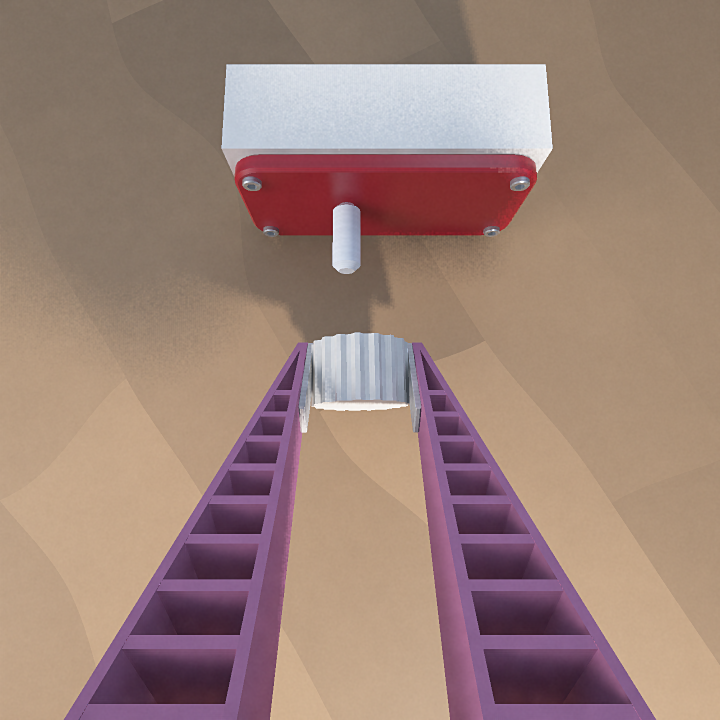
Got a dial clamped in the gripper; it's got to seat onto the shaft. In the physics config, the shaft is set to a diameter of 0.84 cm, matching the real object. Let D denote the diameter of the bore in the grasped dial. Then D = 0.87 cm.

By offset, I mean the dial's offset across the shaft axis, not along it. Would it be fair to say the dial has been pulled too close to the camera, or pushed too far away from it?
pulled

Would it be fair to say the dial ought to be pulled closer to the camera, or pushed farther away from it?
pushed

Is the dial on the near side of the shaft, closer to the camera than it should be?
Yes

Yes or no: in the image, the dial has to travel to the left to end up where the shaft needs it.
Yes

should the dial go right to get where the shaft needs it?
no
